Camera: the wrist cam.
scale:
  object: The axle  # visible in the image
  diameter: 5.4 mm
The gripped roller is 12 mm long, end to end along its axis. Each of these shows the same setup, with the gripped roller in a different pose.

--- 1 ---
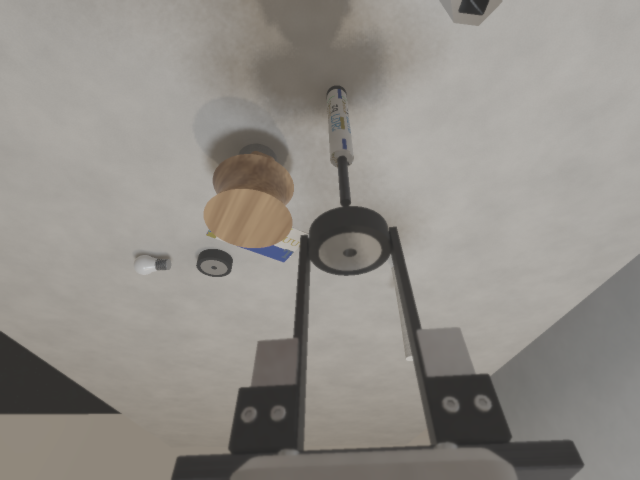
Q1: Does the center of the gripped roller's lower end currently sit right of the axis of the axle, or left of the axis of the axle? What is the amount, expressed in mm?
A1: 0.0 mm
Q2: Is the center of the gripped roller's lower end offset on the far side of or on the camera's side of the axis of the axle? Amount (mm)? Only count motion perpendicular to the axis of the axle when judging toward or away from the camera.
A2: 0.0 mm

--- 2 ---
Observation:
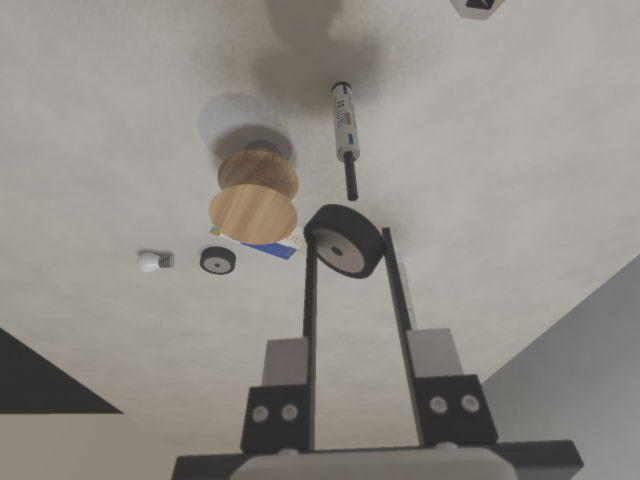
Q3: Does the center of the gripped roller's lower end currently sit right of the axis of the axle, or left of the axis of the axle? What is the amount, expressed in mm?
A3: Left, 2.7 mm
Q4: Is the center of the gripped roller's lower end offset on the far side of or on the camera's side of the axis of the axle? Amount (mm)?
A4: Far side, 1.3 mm

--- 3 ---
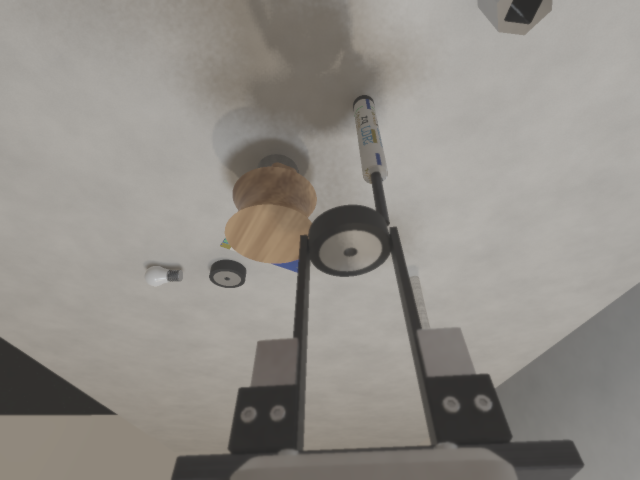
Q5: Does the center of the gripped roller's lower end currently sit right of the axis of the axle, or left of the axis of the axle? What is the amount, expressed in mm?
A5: Left, 16.8 mm

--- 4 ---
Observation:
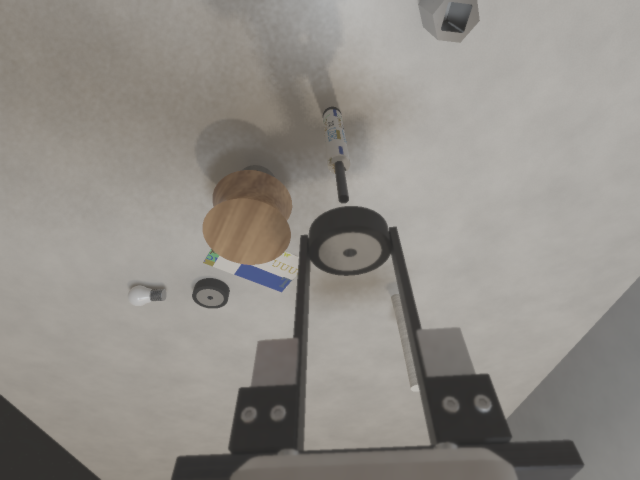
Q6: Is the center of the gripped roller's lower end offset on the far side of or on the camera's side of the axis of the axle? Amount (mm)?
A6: Far side, 2.3 mm

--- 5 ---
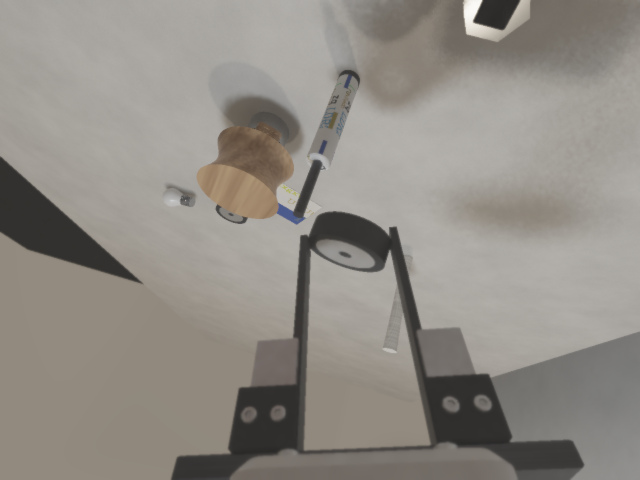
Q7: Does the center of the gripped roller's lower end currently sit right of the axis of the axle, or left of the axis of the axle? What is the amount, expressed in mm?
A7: Right, 26.5 mm
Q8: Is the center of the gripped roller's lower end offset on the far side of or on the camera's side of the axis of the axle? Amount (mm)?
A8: Camera's side, 8.5 mm

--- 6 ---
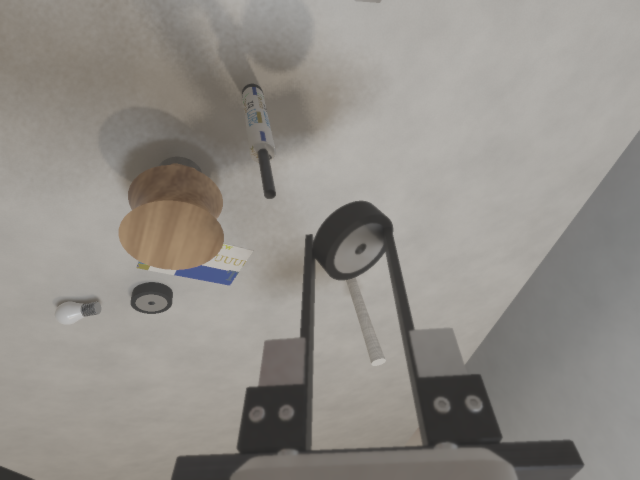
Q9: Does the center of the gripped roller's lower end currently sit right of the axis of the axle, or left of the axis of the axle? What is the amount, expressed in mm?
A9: Right, 27.8 mm
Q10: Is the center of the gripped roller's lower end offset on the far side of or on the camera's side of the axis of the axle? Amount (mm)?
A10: Far side, 19.4 mm

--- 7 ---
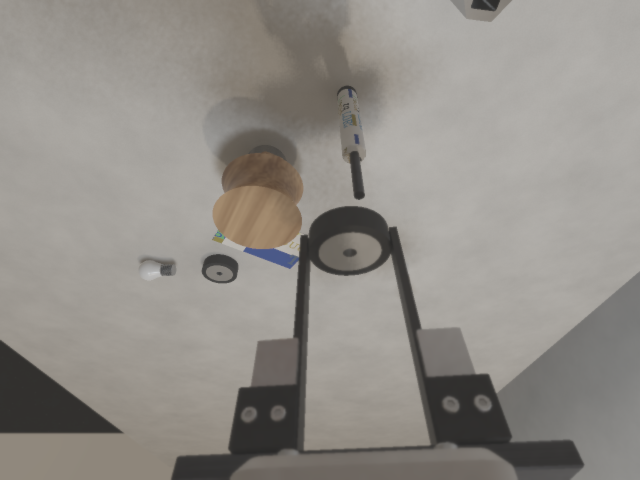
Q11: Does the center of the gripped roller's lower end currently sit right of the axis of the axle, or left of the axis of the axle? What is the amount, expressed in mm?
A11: Left, 6.9 mm
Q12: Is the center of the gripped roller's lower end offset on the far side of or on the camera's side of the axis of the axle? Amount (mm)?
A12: Far side, 4.1 mm

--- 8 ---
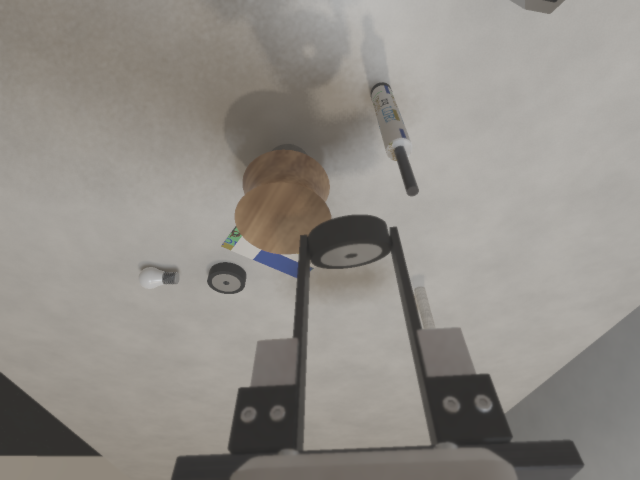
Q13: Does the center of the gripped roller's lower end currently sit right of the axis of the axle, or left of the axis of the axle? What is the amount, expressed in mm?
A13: Left, 31.3 mm
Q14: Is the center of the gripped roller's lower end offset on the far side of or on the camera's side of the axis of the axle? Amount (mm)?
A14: Far side, 9.1 mm
